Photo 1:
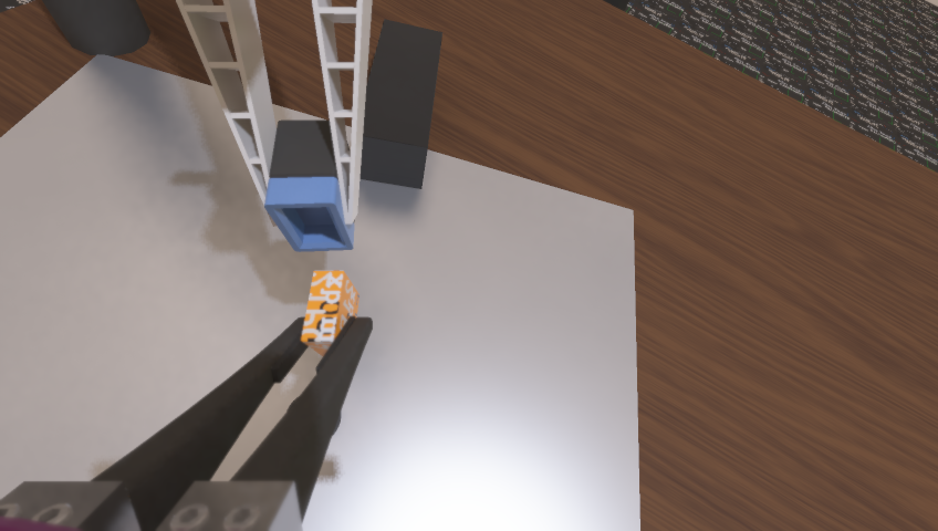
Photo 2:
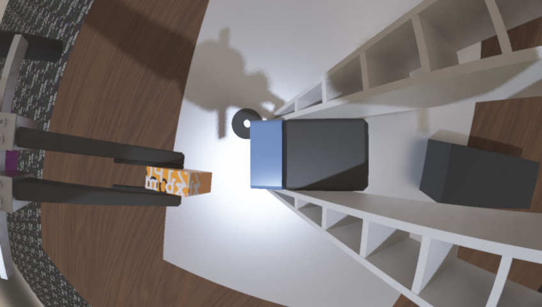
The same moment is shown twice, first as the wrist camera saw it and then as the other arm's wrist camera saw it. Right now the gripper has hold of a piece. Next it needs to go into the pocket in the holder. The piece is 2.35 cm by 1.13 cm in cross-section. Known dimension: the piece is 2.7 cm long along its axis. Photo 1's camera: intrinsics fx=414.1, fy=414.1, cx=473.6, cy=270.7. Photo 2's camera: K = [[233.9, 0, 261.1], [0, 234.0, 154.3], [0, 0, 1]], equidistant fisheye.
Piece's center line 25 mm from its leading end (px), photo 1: (328, 344)
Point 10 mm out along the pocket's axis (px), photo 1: (311, 249)
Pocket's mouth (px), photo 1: (313, 229)

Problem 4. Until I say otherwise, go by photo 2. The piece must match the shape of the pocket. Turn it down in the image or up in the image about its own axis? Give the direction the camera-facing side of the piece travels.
Down
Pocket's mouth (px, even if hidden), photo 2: (263, 154)

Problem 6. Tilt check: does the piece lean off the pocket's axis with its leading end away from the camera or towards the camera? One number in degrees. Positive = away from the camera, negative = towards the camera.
0
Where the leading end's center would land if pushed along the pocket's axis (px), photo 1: (342, 219)
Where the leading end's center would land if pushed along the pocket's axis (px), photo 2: (258, 186)

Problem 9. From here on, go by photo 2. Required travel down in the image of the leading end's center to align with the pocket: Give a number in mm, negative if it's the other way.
-14.8
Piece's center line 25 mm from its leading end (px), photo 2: (162, 177)
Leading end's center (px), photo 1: (338, 282)
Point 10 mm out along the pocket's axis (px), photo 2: (243, 154)

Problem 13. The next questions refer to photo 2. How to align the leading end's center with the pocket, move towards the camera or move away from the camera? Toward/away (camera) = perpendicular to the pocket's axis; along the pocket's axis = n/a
Away
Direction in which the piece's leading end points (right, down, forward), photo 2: [0.96, 0.08, -0.27]
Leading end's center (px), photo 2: (201, 183)

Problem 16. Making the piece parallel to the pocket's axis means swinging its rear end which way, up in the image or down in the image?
Down

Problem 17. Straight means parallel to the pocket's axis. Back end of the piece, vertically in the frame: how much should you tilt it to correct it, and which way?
5°, down

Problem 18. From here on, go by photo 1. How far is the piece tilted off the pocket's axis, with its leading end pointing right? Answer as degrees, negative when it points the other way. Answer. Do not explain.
4

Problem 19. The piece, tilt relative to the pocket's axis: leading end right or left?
Right
